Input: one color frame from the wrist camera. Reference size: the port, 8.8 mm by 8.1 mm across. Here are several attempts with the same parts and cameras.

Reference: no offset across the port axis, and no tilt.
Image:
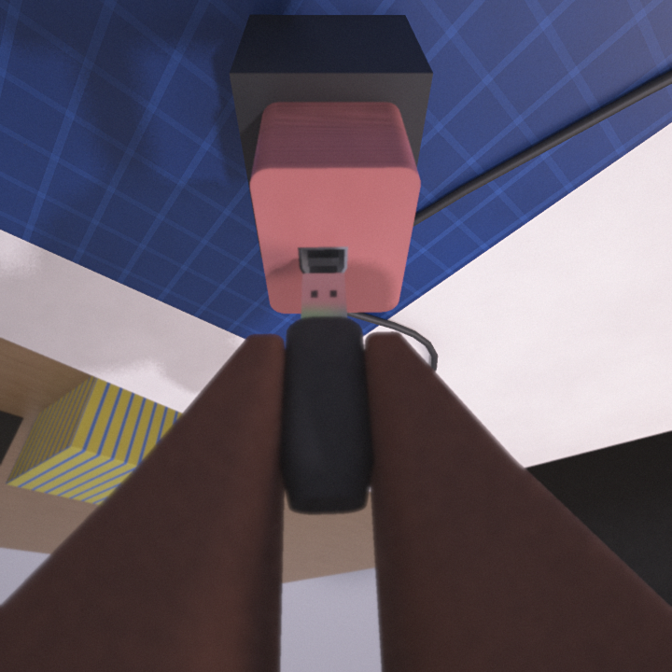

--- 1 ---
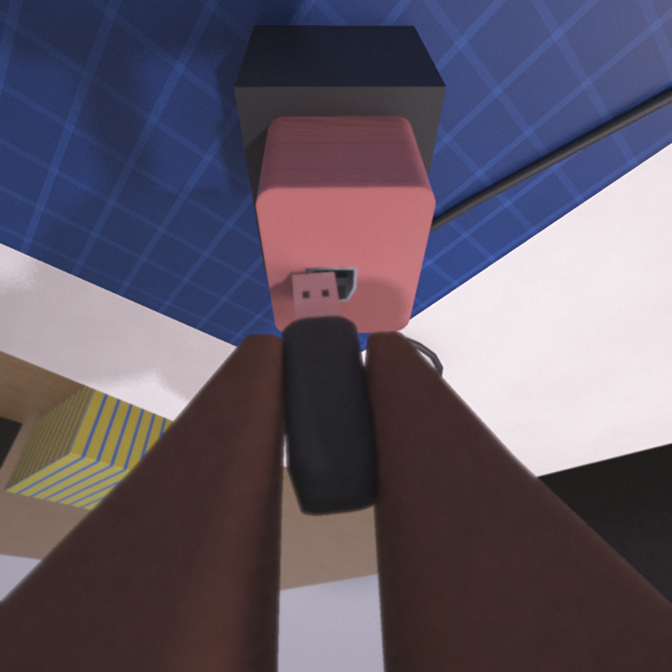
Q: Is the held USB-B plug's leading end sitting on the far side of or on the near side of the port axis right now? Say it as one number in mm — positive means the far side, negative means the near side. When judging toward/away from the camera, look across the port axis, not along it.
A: -0.2
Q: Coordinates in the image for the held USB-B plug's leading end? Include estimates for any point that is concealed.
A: (313, 286)

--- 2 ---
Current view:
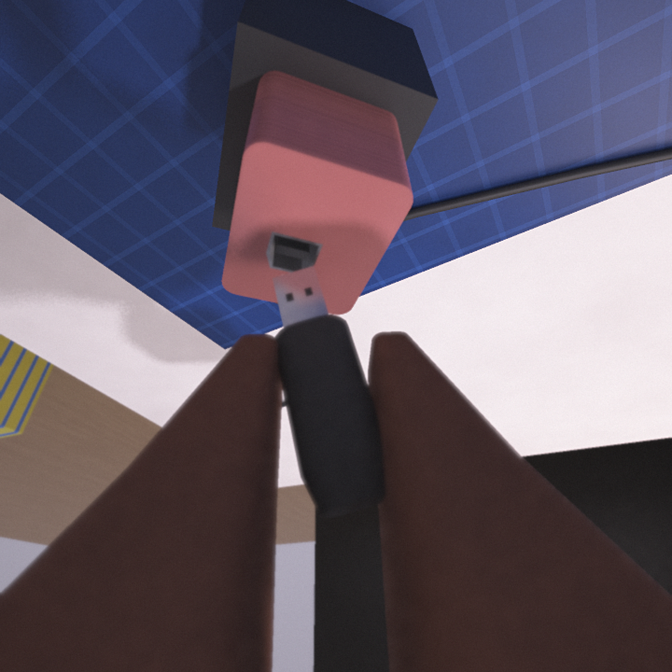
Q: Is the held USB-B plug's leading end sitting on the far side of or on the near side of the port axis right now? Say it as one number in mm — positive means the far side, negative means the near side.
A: 1.6
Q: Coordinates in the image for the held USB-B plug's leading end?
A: (297, 283)

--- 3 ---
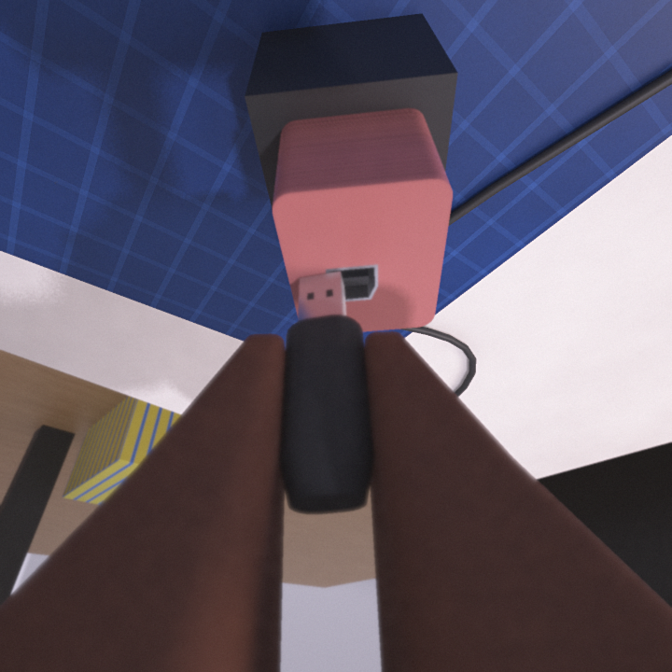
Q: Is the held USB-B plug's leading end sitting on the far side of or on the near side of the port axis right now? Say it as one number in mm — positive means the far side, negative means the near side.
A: 0.2
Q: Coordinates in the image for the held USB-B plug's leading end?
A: (323, 287)
